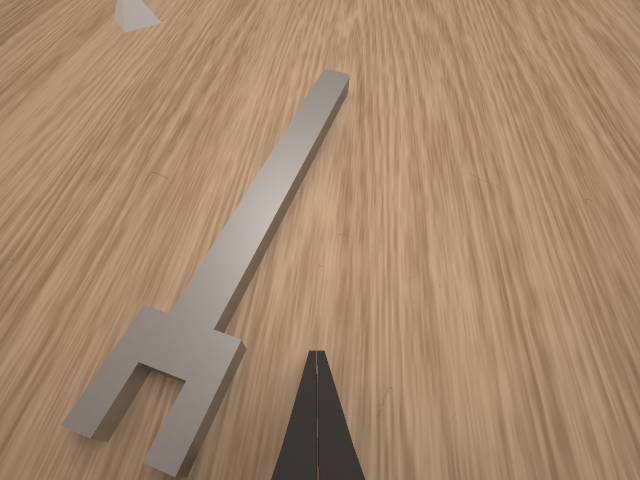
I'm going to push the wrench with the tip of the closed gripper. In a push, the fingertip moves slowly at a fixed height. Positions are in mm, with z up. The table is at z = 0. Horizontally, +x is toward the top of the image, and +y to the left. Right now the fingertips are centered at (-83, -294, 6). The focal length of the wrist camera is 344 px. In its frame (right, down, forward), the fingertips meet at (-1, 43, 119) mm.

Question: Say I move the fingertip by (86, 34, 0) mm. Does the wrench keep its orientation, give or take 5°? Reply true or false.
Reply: true

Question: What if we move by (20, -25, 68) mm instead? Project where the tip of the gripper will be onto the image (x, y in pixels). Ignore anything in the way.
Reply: (433, 181)
